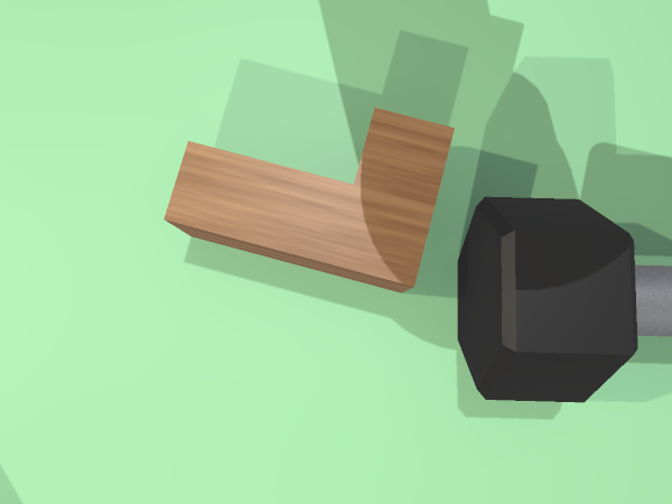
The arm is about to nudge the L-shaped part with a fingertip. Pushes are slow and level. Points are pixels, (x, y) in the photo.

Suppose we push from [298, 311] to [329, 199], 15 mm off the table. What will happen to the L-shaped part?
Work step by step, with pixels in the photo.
In the photo, it goes mostly up.
The center of mass is at [326, 209].
The push's line passes through the center of mass.
Pushing up, through the center of mass, slides it with almost no turn.
Answer: It slides along with almost no turn.
